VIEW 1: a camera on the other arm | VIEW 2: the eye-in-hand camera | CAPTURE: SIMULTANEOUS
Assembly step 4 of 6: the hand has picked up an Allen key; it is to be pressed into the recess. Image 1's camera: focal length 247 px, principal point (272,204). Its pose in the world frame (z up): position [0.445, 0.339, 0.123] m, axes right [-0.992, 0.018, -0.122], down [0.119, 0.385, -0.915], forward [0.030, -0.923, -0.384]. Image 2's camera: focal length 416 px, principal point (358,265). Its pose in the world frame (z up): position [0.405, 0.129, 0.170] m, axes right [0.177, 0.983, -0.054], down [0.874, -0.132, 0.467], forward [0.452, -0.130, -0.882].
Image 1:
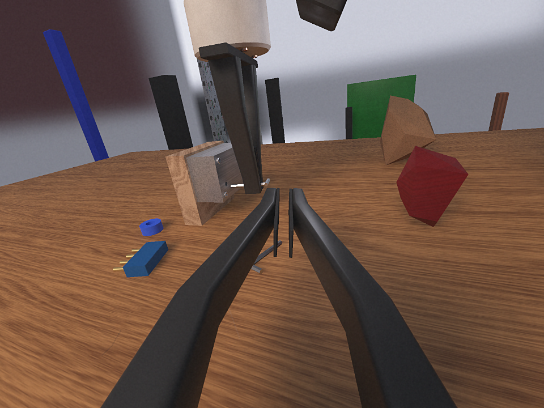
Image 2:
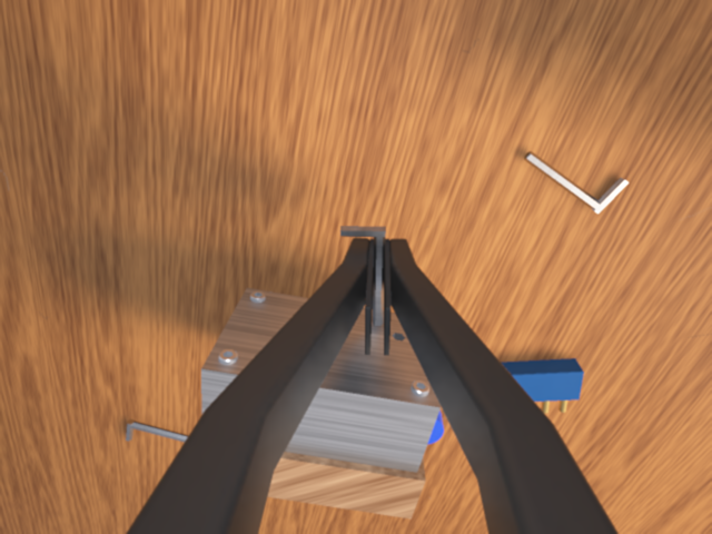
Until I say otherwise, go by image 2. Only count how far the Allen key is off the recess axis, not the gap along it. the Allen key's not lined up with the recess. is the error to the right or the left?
to the left

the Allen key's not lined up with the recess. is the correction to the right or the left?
to the right

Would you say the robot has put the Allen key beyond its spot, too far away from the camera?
Yes

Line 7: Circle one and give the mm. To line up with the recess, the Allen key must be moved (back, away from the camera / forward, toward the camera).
Forward, toward the camera, 3.6 mm

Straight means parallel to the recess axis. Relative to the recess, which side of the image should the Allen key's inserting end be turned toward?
Left

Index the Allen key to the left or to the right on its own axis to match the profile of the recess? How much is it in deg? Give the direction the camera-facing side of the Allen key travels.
Hard to tell from this view: somewhere between 28.0° left and 13.0° right. I'd look again from closer, or from another side.

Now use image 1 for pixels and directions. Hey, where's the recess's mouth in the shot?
(226,184)

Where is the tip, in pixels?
(231,186)

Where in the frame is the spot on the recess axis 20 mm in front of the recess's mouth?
(245,183)

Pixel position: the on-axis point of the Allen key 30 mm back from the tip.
(261,184)

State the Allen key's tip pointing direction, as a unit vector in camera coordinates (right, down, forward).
[-0.98, 0.05, 0.19]

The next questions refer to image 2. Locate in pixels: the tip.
(377,323)

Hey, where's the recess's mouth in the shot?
(398,336)

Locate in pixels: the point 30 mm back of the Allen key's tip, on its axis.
(379,245)

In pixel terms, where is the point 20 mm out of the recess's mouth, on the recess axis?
(412,286)

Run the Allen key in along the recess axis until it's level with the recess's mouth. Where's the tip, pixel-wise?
(377,324)

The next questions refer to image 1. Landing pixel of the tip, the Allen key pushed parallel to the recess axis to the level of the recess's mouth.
(230,186)
